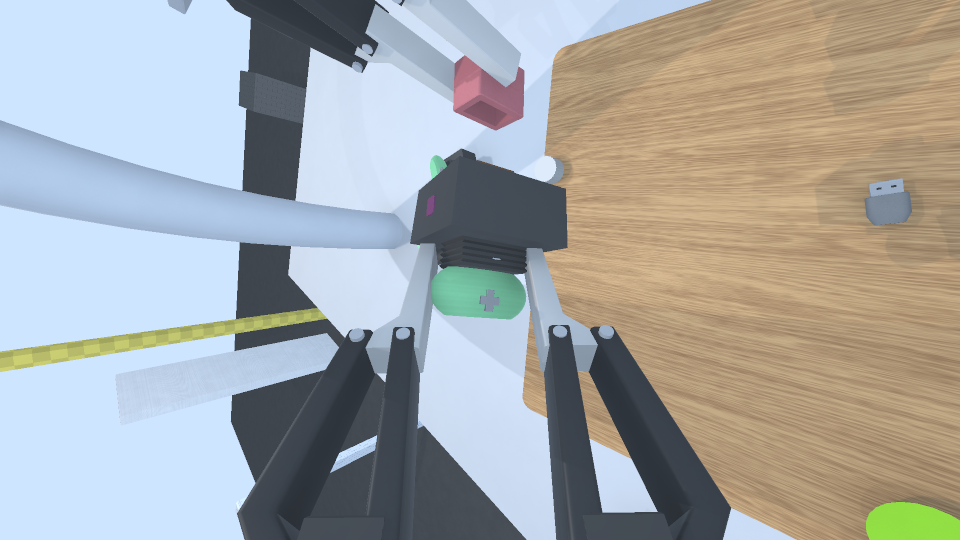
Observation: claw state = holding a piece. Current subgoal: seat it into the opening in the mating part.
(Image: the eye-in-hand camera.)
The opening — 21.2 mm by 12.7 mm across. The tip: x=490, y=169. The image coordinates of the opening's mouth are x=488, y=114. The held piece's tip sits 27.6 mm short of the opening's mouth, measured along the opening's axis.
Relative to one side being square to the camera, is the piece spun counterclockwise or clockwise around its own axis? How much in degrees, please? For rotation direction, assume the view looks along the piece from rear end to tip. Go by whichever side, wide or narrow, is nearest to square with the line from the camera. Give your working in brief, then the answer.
Across its tip, its midline runs from x=471, y=164 to x=507, y=174
Square to the camera, that would run from x=469, y=168 to x=510, y=171
So it's rolled about 29° clockwise
Answer: 29° clockwise
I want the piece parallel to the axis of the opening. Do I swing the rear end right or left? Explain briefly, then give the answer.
Tip at x=490, y=169
50 mm back along its center line: x=482, y=277
If it were straight, that would be at x=486, y=277
The difference has a component of 4.7 px left
At about 2.23 px/mm, that's 4.7 / 2.23 = 2.1 mm
Its rear end leans asin(2.1 / 50) = 2° that way, so its tip points right
Answer: Right
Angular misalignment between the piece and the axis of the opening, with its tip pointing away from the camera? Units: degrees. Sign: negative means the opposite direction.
3
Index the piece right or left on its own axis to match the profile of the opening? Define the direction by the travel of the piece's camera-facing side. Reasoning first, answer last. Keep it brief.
Across its tip, its midline runs from x=471, y=164 to x=507, y=174
Matched to the opening, that would run from x=474, y=162 to x=504, y=176
So it's rolled about 13° left
Answer: Right
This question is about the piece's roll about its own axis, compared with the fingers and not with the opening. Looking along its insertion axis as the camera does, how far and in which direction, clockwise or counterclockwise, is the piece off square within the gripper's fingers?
It's 29° clockwise off square in the fingers.
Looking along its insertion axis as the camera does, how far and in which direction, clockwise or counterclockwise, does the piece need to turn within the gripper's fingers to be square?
It needs to turn 29° counterclockwise in the fingers.
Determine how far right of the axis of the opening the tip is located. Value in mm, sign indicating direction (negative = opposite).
1.4
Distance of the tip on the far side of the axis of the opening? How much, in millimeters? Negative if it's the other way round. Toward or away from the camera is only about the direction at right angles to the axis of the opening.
-2.2
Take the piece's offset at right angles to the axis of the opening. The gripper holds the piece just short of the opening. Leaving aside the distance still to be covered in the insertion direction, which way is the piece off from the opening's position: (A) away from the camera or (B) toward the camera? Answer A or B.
B
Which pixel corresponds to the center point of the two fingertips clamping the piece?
x=480, y=255
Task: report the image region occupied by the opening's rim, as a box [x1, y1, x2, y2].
[462, 100, 513, 126]
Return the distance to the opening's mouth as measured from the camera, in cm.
17.7 cm
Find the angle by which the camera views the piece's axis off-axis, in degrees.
67
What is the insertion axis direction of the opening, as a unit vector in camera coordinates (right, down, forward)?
[0.03, -1.00, 0.06]
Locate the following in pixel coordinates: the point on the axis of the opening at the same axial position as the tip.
x=487, y=171
